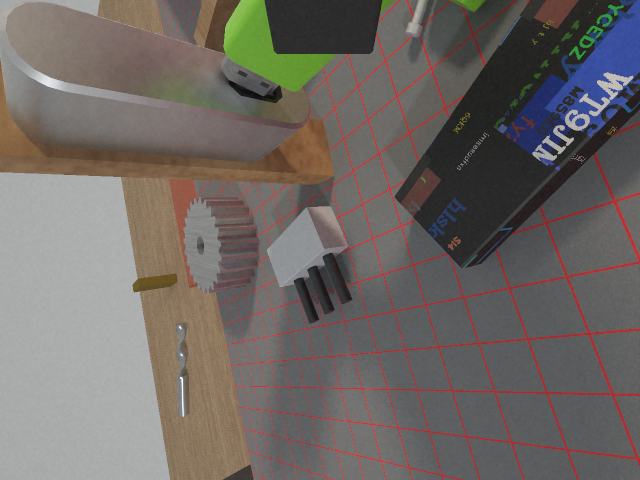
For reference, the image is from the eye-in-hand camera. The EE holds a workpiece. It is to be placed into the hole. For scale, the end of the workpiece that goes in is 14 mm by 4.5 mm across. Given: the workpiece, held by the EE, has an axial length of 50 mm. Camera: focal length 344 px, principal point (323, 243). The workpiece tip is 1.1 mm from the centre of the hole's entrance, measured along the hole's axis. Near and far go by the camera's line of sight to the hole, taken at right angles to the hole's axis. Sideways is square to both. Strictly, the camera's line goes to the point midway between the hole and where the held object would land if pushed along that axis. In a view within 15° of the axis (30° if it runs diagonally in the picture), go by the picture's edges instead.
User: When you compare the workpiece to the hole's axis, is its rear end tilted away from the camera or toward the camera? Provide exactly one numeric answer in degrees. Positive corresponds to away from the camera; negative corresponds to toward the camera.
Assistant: 0
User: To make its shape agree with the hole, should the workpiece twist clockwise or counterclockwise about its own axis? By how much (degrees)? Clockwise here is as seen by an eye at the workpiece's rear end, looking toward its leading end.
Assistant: counterclockwise, 14°
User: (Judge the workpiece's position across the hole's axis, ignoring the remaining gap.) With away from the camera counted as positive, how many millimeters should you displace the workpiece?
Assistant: 2 mm
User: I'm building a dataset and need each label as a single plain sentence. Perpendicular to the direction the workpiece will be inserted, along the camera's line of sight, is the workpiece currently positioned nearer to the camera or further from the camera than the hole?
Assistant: It is positioned nearer to the camera.
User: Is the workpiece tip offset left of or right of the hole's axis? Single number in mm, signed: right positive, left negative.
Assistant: -3
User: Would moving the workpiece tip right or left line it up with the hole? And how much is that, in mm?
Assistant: right, 3 mm
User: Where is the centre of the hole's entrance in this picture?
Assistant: (256, 87)
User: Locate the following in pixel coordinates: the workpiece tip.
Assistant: (246, 81)
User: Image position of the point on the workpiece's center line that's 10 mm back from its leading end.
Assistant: (266, 57)
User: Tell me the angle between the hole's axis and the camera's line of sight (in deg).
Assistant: 45°
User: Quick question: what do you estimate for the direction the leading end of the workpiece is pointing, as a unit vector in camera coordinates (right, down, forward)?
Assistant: [-0.63, 0.20, 0.75]
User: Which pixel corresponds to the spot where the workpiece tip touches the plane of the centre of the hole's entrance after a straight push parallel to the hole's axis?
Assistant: (244, 83)
